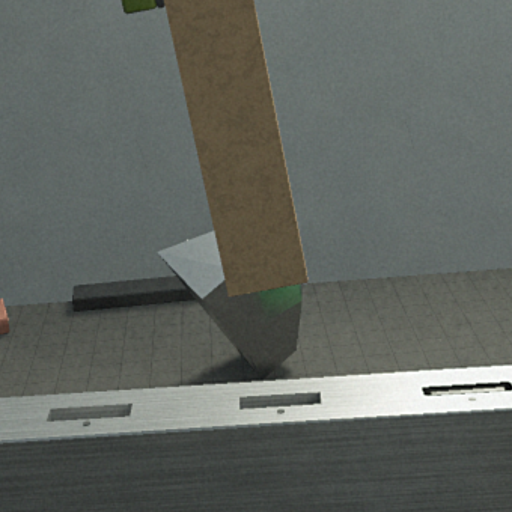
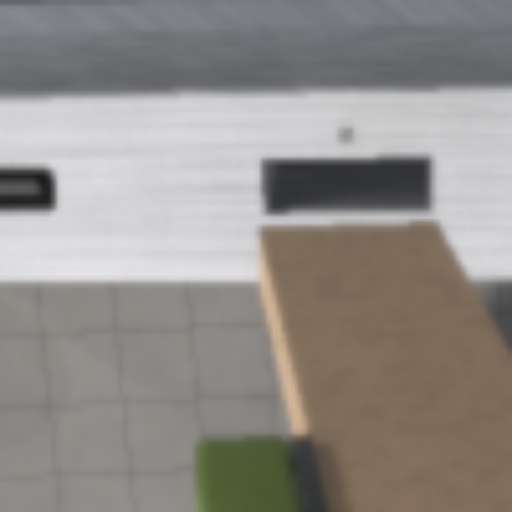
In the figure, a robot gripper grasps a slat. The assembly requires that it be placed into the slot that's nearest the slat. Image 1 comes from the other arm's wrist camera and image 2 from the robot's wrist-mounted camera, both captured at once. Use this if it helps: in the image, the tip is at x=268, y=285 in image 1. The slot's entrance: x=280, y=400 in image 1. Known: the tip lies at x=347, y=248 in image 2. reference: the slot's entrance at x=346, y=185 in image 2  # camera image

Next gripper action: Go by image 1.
Swing the slat's rear end 8° to the right, pivoting on its tip. Shift the slat 1 mm to the right and 1 mm further from the camera. Then guide it straight in.

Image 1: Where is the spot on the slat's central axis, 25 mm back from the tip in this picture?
x=249, y=191

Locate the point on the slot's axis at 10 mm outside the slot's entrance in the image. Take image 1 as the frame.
x=278, y=365

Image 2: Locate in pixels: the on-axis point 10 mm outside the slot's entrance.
x=343, y=206

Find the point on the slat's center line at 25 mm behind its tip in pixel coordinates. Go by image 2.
x=371, y=311

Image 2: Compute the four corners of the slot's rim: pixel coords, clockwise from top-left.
x=261, y=159, x=432, y=156, x=432, y=212, x=262, y=214

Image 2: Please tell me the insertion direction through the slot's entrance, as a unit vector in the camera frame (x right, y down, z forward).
[0.14, -0.28, 0.95]

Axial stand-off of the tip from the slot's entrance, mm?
32 mm

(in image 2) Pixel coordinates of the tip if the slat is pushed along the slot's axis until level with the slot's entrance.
x=357, y=178

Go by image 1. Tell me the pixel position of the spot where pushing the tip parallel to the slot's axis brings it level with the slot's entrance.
x=274, y=402

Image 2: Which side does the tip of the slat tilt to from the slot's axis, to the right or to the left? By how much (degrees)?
8° left

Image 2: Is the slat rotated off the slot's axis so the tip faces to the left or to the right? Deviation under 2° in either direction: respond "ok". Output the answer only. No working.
left

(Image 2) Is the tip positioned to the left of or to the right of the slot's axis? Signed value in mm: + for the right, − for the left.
1

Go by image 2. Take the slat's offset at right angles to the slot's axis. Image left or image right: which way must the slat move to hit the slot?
Image left
